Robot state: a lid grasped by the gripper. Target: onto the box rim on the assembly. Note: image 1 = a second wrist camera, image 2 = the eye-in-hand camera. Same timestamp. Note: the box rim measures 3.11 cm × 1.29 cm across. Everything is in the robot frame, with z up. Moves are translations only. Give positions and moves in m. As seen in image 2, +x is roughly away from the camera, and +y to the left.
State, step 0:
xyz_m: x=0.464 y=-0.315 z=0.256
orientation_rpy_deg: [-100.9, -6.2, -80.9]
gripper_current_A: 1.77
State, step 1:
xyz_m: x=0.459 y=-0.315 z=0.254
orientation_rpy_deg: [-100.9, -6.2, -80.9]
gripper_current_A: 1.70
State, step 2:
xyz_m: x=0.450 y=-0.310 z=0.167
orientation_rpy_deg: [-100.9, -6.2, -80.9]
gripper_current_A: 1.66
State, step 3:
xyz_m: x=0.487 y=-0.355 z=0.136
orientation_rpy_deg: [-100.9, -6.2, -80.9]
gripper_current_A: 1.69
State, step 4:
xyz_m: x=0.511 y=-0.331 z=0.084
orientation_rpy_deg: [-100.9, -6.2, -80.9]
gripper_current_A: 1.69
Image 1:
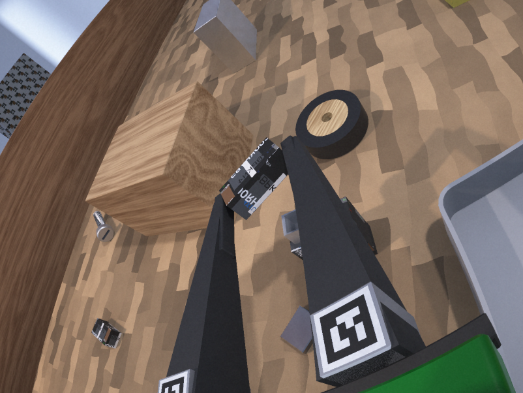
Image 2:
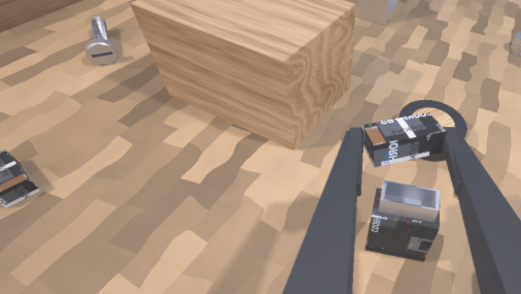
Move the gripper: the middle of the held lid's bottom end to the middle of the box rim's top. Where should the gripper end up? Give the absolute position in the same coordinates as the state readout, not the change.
x=0.502 y=-0.340 z=0.060
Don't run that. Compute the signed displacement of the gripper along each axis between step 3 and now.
x=0.024 y=0.024 z=-0.052
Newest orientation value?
[-100.9, -6.2, -80.9]
